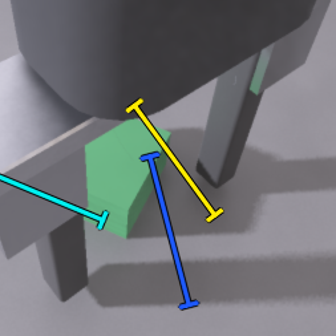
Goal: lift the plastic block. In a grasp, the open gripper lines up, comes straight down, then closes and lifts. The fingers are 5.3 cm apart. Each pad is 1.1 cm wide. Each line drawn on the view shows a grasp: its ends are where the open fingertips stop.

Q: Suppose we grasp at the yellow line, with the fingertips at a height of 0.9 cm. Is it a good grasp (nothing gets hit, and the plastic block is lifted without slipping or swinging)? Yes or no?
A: No
